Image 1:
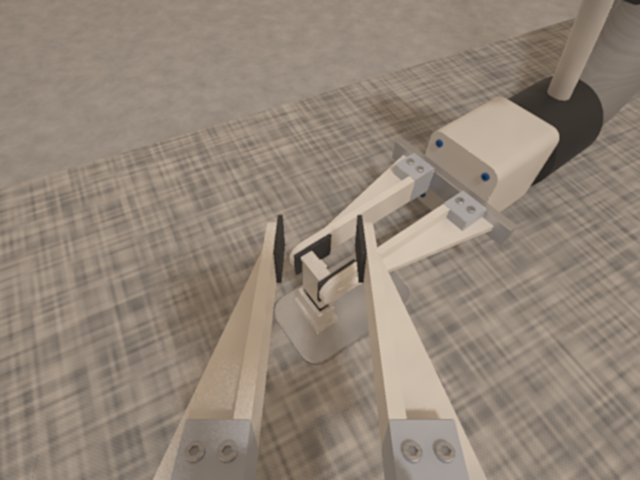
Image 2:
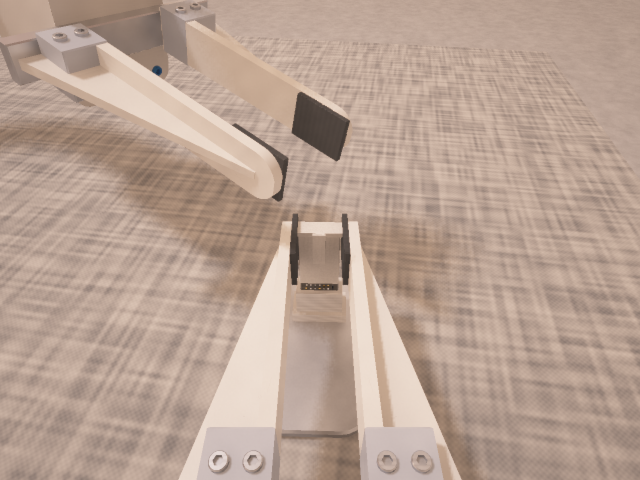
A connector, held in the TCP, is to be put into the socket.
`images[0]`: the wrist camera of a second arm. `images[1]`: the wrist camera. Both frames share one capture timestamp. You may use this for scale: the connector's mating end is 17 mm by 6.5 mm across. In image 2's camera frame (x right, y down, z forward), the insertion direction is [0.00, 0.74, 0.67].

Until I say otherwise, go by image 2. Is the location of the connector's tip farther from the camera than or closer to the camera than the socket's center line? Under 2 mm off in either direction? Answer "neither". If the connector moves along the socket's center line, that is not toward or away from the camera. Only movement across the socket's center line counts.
neither
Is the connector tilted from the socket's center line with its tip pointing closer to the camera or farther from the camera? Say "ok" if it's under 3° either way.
ok
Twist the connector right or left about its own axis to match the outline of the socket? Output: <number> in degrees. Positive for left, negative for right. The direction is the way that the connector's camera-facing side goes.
0
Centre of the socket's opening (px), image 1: (315, 297)
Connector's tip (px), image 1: (315, 294)
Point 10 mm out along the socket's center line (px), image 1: (315, 289)
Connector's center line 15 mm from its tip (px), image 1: (316, 281)
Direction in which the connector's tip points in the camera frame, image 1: [-0.02, 0.58, 0.81]
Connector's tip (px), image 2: (319, 278)
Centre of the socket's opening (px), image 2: (319, 284)
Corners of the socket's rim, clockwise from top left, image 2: (301, 278), (338, 279), (338, 290), (300, 289)
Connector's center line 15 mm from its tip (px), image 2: (319, 254)
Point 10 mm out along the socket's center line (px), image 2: (319, 269)
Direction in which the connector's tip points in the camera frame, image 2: [0.00, 0.74, 0.67]
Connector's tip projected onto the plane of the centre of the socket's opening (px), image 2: (319, 284)
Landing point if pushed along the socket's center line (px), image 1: (315, 297)
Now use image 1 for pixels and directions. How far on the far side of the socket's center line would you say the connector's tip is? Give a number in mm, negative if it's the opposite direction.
-0.1
